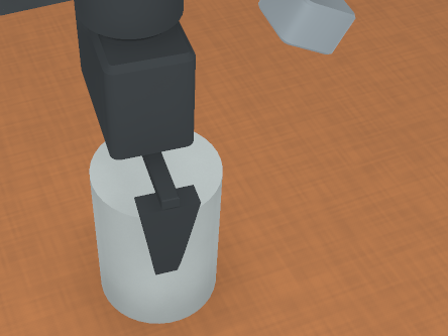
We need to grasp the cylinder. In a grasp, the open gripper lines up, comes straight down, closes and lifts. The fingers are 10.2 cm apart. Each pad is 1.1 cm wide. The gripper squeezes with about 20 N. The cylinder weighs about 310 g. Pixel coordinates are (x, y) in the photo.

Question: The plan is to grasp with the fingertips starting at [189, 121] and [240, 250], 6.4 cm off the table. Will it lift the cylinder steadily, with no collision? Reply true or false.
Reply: false
